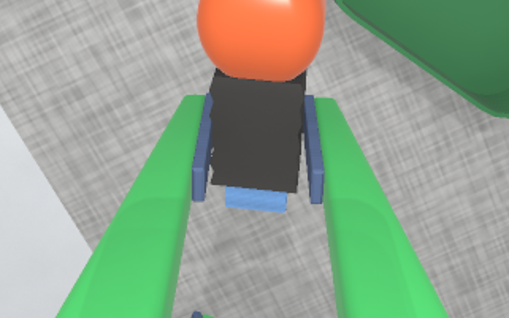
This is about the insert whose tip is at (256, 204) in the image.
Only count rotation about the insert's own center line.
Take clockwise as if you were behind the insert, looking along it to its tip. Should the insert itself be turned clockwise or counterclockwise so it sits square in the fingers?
Counterclockwise
